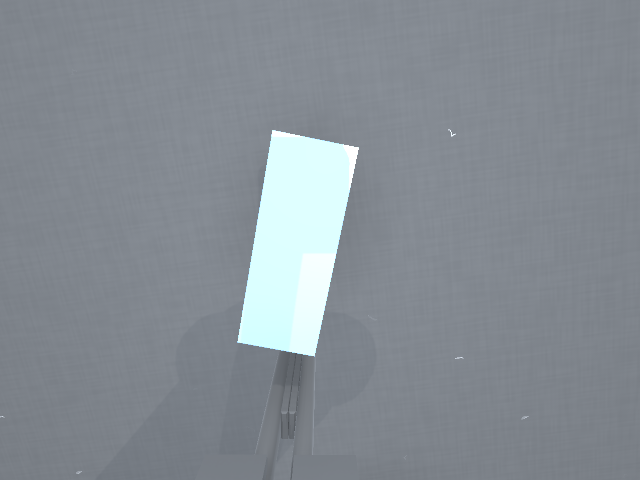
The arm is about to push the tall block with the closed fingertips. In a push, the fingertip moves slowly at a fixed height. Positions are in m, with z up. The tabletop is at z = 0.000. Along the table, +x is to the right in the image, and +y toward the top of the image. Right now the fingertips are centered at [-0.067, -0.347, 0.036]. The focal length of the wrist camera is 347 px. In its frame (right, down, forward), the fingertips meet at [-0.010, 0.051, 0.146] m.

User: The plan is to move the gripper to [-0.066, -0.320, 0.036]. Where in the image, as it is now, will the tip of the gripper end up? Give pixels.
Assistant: [297, 299]

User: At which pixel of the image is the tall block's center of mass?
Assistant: [301, 230]

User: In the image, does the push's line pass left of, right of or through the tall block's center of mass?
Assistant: Through it

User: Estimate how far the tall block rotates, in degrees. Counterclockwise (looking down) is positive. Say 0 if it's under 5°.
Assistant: 0

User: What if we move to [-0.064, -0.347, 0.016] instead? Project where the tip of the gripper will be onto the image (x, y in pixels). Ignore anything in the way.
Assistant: [304, 337]

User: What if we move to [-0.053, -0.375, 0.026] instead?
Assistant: [328, 404]
